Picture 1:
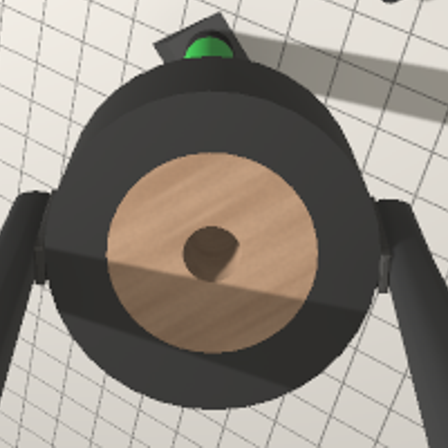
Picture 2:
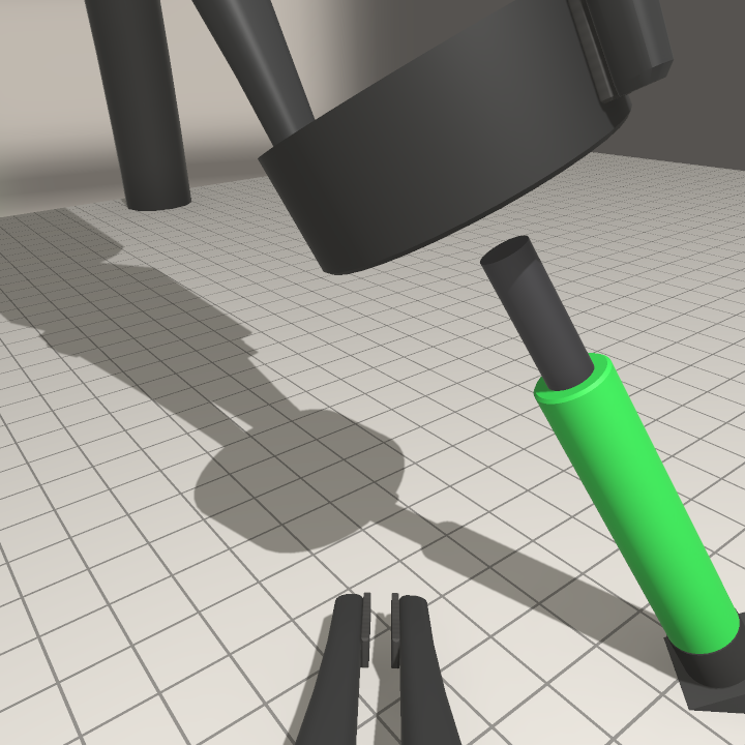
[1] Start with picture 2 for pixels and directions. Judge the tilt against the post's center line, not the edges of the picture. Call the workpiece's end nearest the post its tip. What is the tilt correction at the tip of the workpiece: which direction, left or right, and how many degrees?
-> Right, 2°
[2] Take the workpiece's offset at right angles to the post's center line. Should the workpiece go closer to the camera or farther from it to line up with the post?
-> Closer
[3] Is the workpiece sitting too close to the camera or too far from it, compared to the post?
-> Too far
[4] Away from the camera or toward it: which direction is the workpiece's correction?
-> Toward the camera.
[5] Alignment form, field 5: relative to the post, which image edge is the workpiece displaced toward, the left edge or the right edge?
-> Left edge
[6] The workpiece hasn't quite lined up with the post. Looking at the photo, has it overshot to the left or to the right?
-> It has overshot to the left.
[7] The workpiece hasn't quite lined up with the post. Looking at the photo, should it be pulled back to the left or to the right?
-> It should be pulled back to the right.
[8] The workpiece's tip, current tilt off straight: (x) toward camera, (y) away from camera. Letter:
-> x
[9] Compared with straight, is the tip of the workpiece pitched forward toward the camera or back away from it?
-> The tip is pitched forward toward the camera.
